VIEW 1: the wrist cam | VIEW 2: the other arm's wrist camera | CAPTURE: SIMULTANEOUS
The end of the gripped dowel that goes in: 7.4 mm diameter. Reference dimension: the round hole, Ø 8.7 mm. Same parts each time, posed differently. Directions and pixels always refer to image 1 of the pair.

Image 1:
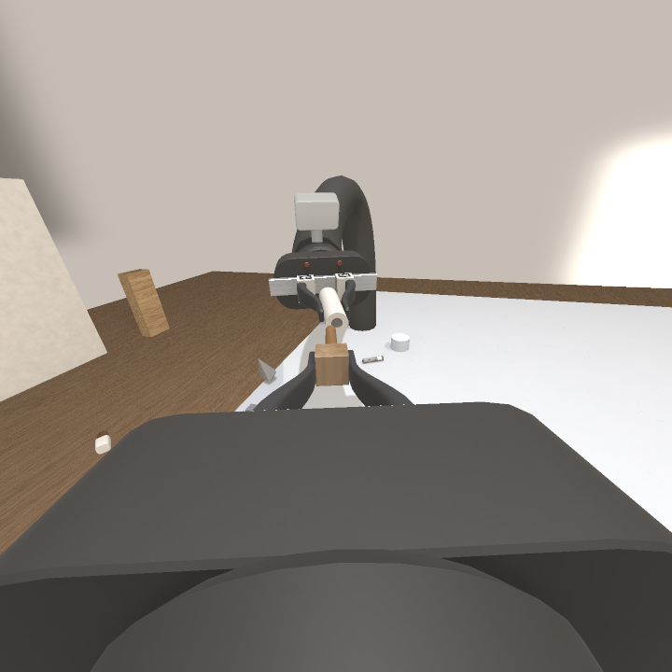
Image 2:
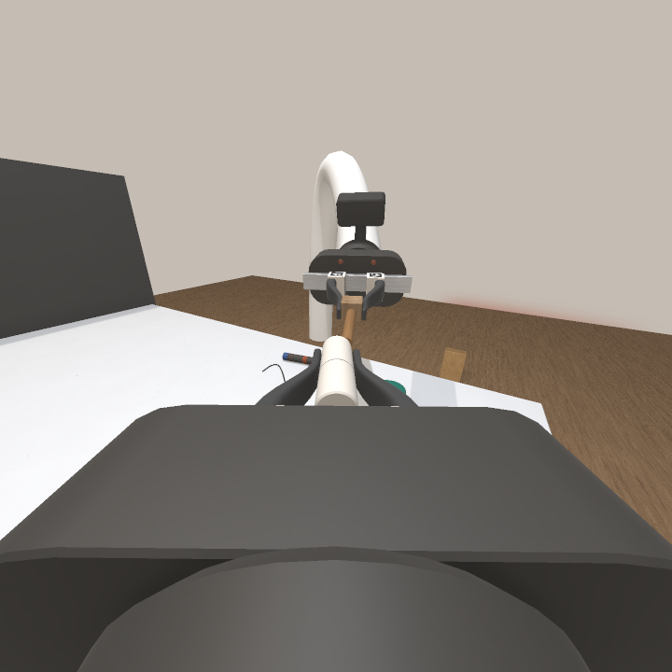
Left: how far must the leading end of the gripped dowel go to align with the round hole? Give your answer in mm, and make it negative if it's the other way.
-5.9
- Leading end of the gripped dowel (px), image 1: (330, 330)

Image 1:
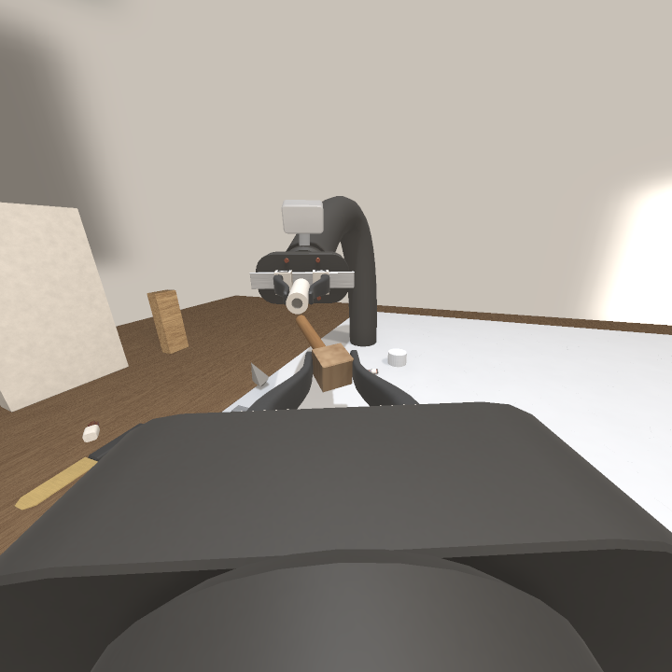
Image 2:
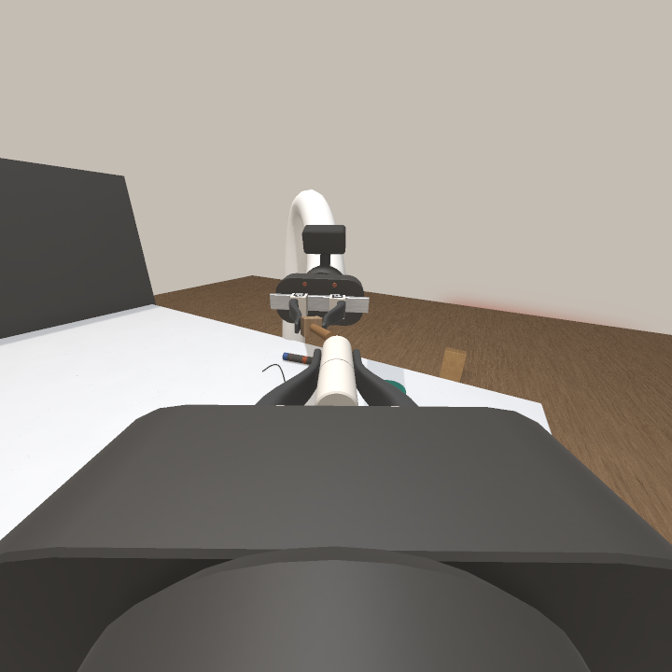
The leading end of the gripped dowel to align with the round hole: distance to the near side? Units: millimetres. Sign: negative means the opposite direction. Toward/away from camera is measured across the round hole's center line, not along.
2.3
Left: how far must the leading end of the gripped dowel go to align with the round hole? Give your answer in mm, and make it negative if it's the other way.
5.2
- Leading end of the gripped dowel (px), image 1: (300, 320)
